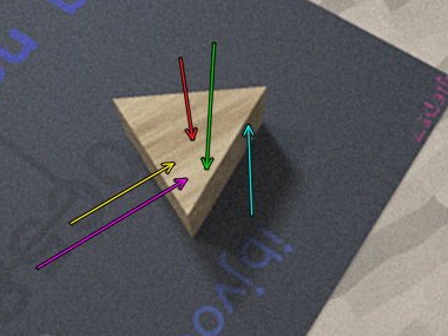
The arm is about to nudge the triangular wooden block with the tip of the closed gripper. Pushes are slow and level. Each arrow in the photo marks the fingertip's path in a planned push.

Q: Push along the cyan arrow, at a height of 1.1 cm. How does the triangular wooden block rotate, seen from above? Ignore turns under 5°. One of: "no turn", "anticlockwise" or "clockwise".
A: anticlockwise
